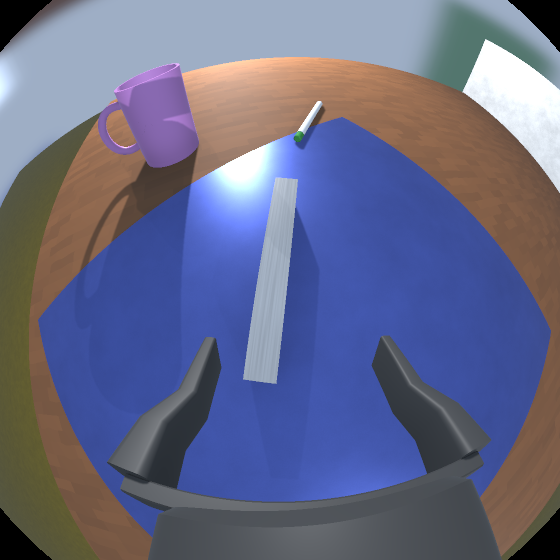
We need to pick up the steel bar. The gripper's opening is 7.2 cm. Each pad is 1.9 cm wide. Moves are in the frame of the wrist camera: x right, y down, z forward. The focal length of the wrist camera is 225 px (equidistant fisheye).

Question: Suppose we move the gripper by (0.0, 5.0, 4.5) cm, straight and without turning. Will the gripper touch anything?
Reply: Yes

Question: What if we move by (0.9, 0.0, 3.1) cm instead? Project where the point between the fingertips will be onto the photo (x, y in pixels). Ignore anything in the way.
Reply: (310, 338)

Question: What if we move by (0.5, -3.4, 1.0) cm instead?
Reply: (309, 277)

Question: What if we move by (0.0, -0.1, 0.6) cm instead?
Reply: (298, 350)
